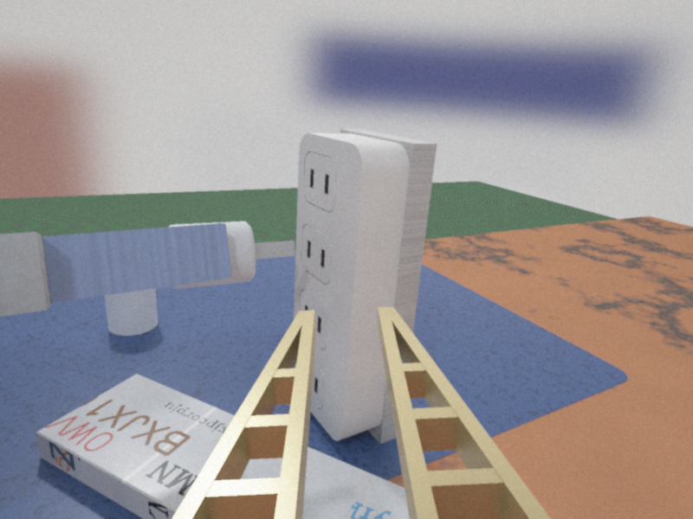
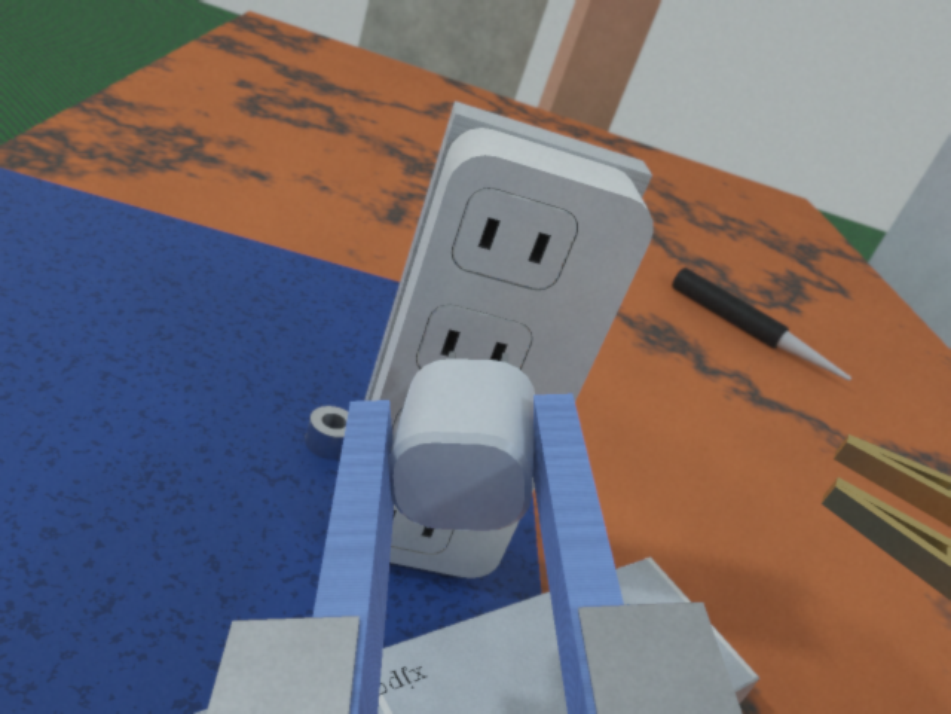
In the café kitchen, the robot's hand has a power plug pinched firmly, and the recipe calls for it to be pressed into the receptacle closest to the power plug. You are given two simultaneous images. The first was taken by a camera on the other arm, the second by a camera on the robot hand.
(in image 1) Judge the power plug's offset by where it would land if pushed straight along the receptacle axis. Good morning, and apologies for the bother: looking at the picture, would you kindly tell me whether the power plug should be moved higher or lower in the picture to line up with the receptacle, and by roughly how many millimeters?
Lower, by 3.7 mm

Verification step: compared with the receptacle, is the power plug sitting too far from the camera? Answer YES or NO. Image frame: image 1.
NO

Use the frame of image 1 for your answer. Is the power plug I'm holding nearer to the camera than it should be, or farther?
It's nearer than it should be.

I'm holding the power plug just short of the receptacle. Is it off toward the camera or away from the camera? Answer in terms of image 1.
It's off toward the camera.

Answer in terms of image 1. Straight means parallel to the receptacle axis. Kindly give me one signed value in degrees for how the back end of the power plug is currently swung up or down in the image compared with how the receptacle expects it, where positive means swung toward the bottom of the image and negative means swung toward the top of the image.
-3°

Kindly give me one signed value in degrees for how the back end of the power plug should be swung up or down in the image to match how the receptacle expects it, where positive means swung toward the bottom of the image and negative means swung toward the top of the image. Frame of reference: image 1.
+3°

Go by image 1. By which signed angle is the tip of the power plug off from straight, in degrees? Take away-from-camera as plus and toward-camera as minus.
-7°

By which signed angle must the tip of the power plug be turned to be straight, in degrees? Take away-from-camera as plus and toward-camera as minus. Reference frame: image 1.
+7°

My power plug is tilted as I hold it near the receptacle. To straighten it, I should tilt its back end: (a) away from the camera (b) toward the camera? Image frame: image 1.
b
